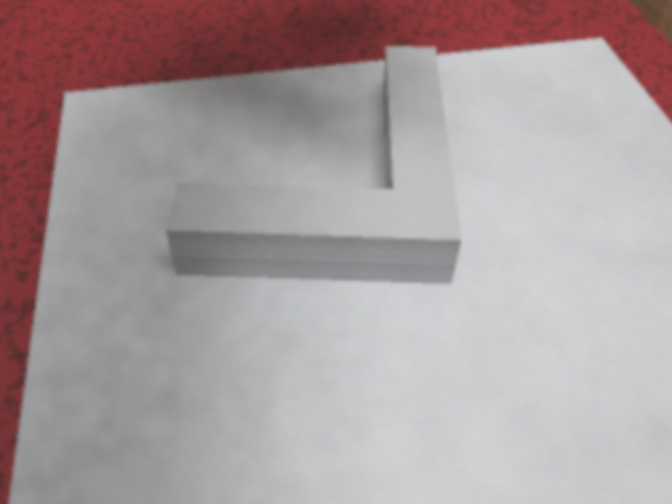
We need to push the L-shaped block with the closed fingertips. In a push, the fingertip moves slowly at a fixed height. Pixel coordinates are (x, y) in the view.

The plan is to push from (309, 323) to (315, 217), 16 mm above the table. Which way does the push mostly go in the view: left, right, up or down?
up

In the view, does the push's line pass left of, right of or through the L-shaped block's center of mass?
Left of it

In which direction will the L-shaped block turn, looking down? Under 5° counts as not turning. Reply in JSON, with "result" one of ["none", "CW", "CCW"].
{"result": "CW"}
